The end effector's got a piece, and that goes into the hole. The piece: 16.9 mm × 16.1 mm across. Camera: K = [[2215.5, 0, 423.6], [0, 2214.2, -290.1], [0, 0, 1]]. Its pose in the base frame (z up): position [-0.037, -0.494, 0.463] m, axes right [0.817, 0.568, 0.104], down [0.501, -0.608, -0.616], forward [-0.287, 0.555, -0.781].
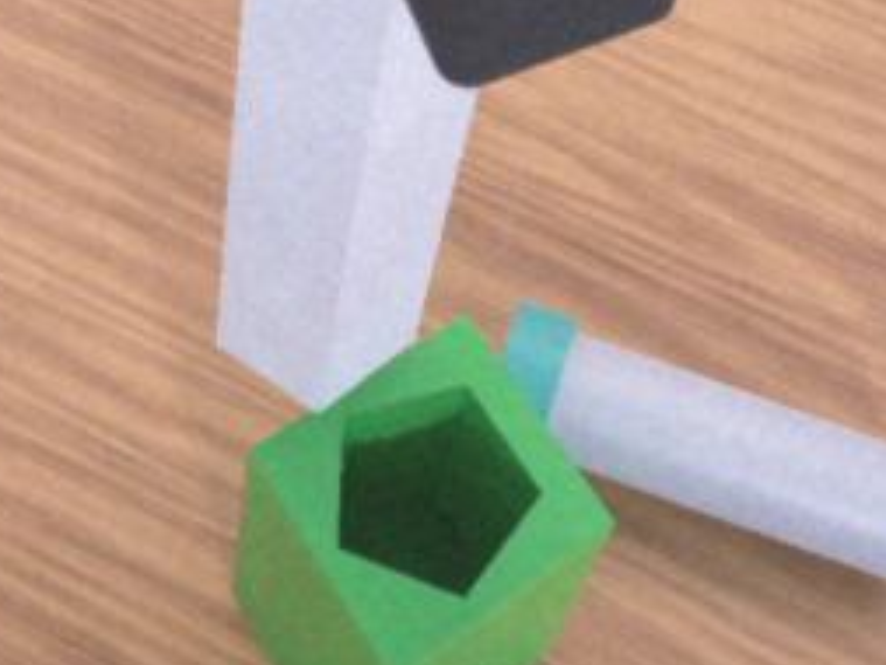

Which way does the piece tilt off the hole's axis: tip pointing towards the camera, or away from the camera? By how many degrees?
0 degrees

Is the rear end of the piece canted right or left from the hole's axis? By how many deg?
0 degrees

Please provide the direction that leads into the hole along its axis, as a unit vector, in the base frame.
[0.00, 0.00, -1.00]

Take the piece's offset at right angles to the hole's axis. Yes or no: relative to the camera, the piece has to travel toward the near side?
Yes

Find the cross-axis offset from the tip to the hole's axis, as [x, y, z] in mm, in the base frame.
[16.5, -6.0, 0.0]

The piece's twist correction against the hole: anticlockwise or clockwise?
The twist correction is anticlockwise.

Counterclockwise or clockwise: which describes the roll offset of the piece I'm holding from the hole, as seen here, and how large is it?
Clockwise, 13°.

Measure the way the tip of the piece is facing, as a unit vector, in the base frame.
[0.00, 0.00, -1.00]

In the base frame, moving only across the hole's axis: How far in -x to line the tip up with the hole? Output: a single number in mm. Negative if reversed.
-17
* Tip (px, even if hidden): (313, 315)
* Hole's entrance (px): (431, 486)
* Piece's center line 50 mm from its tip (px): (361, 22)
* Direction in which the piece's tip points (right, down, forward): [-0.10, 0.62, 0.78]
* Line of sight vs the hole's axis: 20 degrees

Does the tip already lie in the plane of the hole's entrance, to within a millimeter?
Yes
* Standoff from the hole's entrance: 0 mm
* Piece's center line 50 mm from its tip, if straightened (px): (361, 22)
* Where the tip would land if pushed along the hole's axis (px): (313, 315)
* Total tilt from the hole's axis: 0 degrees
